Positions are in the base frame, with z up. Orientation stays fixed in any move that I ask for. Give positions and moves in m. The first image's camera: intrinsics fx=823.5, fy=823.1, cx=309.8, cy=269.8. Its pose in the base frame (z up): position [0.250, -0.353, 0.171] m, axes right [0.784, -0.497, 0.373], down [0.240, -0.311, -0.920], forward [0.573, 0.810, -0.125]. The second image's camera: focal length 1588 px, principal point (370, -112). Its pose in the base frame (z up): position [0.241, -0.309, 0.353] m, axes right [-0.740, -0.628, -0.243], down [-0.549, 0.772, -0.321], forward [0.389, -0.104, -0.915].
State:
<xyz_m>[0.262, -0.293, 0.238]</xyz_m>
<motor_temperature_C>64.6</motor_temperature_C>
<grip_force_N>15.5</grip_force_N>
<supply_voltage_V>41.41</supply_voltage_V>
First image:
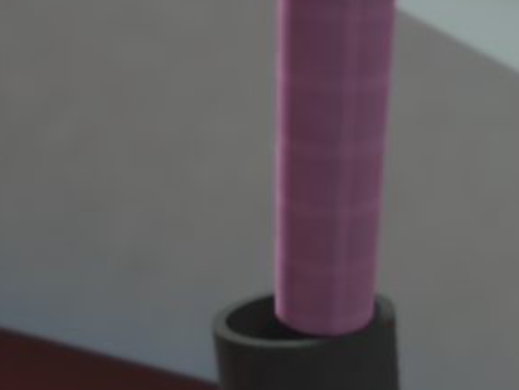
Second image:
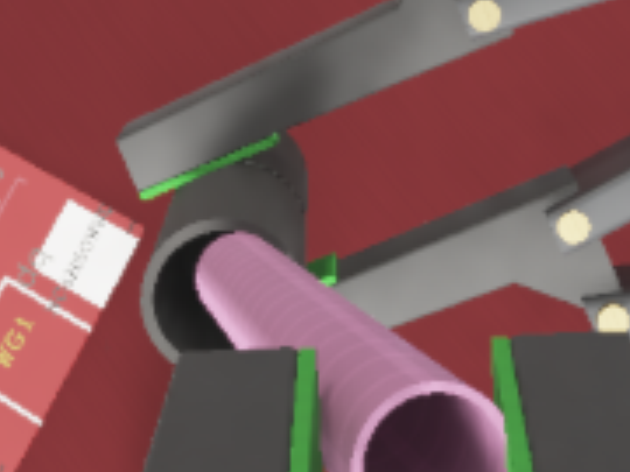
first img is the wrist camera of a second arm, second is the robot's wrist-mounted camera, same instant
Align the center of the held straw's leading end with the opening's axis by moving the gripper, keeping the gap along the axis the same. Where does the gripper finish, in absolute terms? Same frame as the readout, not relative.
[0.262, -0.289, 0.237]
